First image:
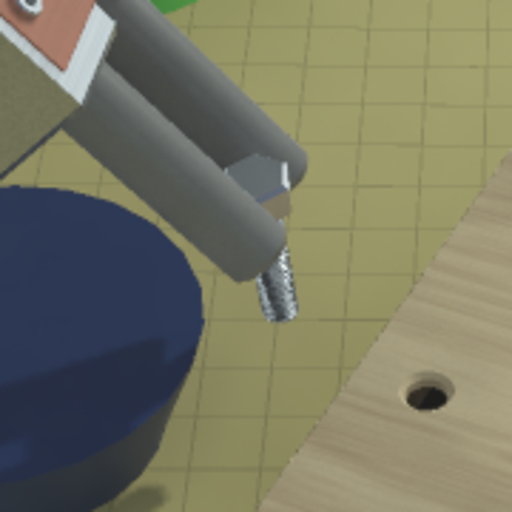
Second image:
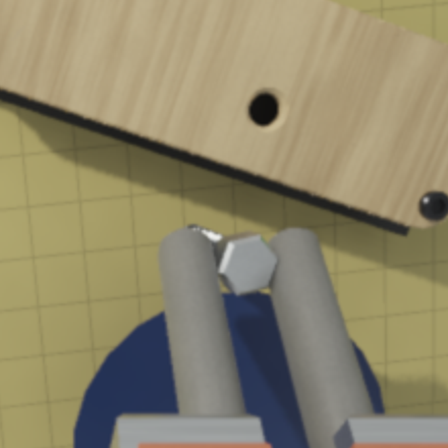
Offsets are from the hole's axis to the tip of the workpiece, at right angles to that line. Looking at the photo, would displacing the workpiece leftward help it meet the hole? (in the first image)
No
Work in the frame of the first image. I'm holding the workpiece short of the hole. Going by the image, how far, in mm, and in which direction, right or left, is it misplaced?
21.5 mm, left
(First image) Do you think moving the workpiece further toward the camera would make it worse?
No
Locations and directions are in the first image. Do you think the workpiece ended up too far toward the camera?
No
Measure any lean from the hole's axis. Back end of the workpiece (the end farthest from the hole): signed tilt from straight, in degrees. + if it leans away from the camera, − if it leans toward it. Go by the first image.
-4°
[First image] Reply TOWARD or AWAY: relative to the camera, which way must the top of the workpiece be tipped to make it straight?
AWAY
